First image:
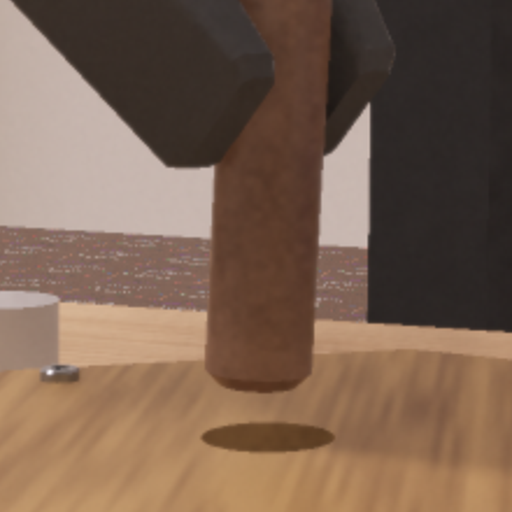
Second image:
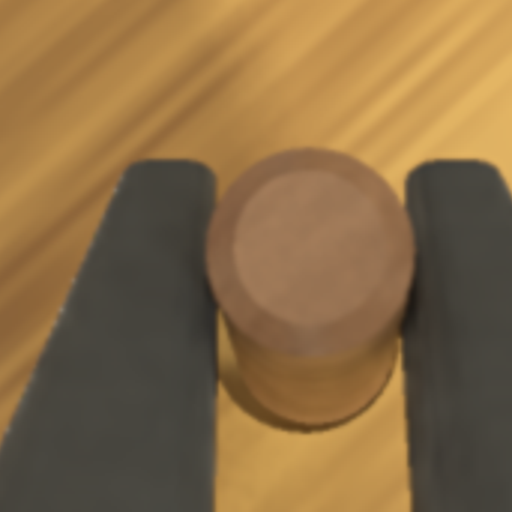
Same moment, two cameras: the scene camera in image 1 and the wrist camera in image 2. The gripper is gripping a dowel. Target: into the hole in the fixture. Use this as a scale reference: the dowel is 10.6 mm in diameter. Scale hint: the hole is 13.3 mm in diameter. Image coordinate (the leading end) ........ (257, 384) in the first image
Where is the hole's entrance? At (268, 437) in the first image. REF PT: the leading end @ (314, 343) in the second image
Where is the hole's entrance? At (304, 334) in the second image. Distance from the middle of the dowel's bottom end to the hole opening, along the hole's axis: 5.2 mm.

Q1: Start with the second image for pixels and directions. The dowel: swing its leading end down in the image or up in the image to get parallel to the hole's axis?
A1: Up

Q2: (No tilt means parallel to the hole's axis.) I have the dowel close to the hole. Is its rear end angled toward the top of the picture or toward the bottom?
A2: Top

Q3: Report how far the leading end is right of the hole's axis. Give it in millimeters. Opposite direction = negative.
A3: +0.6

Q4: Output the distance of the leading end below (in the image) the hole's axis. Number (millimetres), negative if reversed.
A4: +1.0

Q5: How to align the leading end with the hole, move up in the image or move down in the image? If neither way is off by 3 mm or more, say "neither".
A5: neither

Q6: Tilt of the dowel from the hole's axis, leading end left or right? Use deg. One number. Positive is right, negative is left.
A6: +1

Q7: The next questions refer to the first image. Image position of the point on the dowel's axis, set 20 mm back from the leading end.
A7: (267, 183)

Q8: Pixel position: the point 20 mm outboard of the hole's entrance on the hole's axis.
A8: (270, 236)

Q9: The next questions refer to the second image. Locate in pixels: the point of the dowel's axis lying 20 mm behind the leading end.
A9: (312, 308)

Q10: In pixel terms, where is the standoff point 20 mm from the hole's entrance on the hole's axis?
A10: (309, 310)

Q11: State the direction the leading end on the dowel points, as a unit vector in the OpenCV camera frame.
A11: [0.02, 0.32, 0.95]

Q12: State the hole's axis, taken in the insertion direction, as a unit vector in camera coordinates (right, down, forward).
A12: [0.00, 0.29, 0.96]

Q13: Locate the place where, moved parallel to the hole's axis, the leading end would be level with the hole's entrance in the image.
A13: (313, 348)

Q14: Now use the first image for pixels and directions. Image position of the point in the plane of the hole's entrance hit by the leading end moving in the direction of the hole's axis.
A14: (257, 436)
